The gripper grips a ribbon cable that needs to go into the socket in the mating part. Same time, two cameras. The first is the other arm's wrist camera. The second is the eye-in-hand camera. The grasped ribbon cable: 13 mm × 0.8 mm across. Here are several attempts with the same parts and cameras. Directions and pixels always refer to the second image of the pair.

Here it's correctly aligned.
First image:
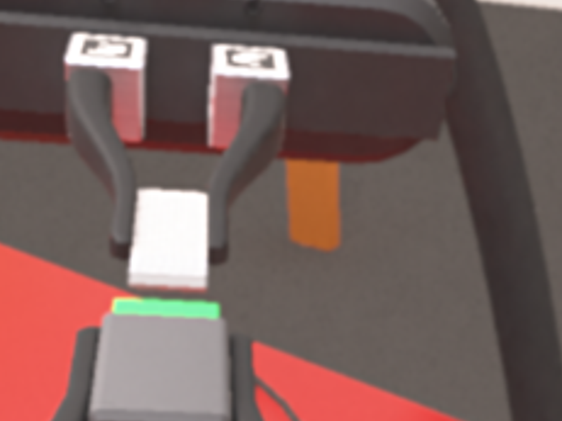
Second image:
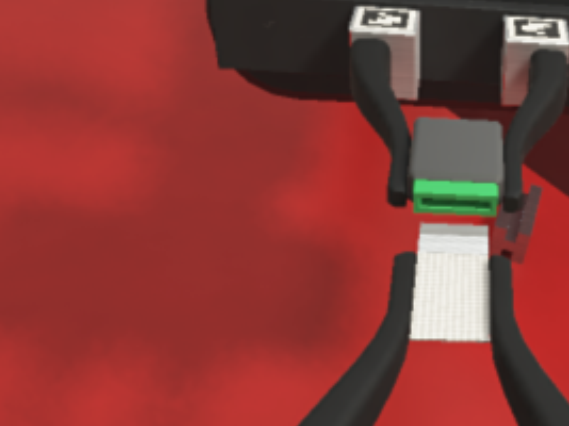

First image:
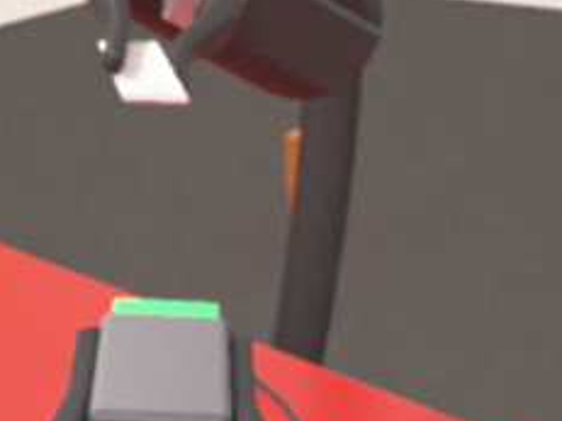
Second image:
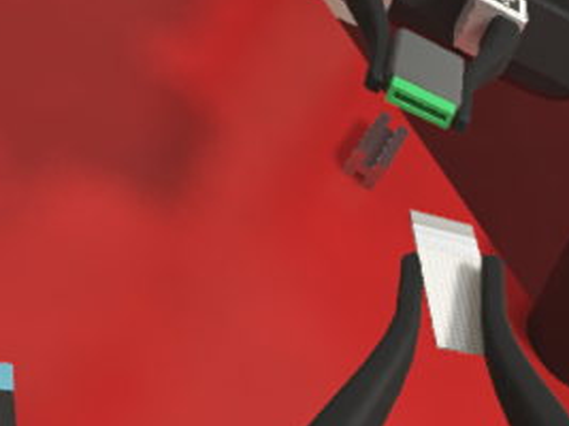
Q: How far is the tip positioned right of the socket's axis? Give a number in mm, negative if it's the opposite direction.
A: 7.2
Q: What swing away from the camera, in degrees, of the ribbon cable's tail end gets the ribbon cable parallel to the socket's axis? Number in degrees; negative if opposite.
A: -5
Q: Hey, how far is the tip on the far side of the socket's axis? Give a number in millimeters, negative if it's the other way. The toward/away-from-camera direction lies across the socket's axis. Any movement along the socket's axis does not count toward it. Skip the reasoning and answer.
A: -9.1
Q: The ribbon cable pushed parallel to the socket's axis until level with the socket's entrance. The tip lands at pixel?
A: (453, 77)
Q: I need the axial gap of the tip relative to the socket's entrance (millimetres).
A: 61.5 mm

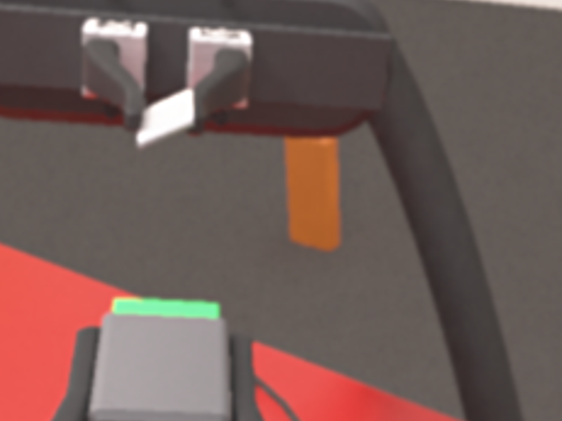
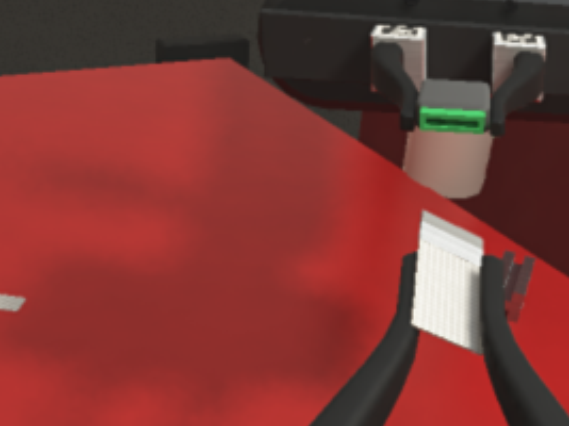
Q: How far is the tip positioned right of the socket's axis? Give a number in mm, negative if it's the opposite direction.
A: 2.1
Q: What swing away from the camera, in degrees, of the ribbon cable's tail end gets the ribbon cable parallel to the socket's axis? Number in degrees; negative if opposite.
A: -10
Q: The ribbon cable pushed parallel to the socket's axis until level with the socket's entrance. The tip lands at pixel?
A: (460, 124)
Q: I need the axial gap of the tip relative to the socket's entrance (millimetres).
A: 70.5 mm
